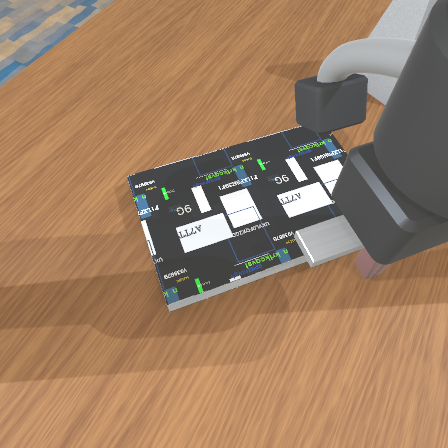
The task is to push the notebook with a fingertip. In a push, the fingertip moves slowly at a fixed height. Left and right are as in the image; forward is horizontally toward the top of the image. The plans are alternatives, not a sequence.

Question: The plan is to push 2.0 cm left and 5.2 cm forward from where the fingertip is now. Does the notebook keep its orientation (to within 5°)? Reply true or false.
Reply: false

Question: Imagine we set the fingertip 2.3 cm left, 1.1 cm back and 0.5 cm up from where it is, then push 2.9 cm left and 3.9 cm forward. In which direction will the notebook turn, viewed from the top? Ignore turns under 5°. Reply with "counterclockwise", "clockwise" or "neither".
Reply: neither

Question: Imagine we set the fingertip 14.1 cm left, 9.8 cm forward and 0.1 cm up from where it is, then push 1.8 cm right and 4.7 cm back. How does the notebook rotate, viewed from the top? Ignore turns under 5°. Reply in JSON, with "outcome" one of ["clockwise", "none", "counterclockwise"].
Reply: {"outcome": "counterclockwise"}

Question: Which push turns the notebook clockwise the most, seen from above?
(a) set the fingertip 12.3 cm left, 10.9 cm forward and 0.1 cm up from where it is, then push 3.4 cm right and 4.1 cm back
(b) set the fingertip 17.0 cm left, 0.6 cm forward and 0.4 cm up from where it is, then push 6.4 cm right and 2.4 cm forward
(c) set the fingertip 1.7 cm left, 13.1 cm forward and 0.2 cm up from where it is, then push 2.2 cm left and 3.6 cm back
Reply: (c)

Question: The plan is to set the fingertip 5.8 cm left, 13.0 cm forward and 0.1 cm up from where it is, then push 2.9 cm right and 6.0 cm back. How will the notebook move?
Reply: It slides, and turns clockwise by about 25° (seen from above).

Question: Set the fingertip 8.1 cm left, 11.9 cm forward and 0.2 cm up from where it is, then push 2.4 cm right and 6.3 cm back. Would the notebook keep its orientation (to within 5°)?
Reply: No
